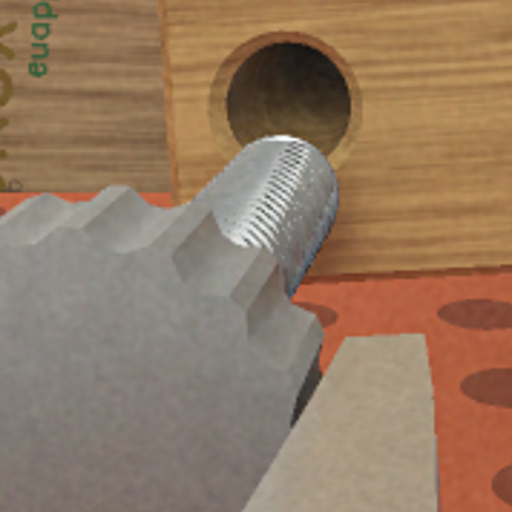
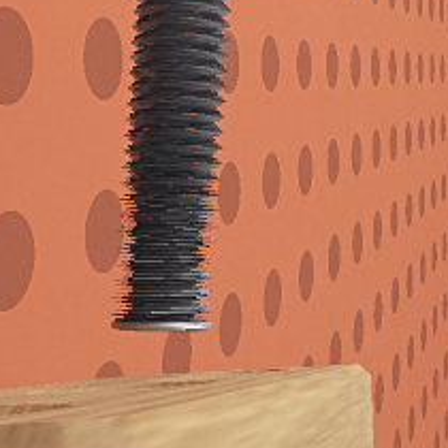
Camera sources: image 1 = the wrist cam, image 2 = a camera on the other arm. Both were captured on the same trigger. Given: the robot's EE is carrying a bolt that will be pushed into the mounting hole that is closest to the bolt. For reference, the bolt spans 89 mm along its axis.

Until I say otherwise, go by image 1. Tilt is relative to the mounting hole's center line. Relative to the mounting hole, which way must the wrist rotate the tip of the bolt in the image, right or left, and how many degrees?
Right, 3 degrees
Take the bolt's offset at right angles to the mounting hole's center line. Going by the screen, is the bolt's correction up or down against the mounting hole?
The correction is up on the screen.
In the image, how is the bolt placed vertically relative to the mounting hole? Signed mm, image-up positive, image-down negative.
-9.2 mm
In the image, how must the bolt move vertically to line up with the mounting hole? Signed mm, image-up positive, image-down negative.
+9.2 mm
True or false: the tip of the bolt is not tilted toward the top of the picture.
True
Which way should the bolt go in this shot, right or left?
It should go left.
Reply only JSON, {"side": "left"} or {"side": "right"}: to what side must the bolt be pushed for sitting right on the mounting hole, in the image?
{"side": "left"}
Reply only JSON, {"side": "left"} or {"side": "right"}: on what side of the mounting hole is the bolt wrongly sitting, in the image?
{"side": "right"}
